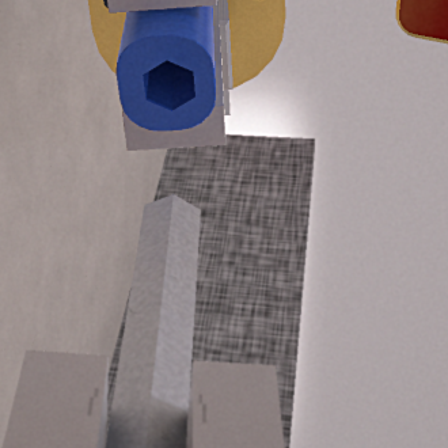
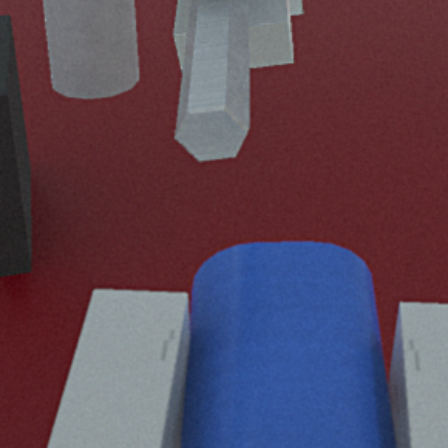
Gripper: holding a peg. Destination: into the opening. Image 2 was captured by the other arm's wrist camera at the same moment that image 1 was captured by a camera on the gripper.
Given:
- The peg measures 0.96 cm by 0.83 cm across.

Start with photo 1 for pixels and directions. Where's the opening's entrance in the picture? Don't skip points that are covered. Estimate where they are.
(169, 86)
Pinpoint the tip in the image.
(171, 218)
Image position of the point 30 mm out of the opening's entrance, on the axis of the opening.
(162, 190)
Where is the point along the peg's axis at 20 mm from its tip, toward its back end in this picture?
(160, 318)
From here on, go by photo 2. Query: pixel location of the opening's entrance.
(281, 295)
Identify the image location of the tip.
(211, 135)
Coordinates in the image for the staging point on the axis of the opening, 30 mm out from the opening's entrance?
(274, 118)
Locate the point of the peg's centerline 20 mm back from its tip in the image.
(216, 54)
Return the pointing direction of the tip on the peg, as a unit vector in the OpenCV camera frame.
[0.07, 0.52, -0.85]
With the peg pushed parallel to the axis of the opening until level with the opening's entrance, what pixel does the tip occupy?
(202, 293)
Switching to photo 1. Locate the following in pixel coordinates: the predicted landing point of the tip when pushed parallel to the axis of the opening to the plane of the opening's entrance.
(176, 126)
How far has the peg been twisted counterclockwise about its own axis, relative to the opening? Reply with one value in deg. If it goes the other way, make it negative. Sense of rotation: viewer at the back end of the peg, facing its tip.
-9
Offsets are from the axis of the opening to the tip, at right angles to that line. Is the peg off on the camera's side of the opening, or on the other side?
the other side
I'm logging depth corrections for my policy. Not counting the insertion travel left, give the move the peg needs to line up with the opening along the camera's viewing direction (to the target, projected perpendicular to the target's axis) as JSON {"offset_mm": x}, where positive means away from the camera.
{"offset_mm": -8.0}
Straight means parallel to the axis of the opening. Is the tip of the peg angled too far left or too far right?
Too far right
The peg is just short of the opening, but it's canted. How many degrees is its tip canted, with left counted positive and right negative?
-2°
